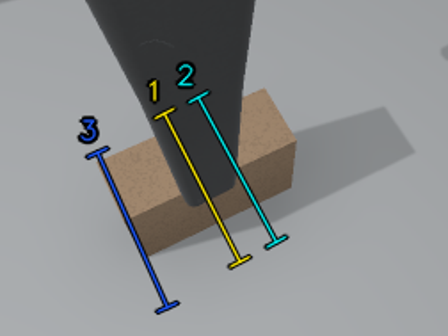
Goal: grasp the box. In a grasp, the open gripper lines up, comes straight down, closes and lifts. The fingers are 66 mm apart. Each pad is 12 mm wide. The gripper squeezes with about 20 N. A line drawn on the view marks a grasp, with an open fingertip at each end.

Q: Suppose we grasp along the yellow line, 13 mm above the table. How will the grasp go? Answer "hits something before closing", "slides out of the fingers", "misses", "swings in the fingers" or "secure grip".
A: secure grip
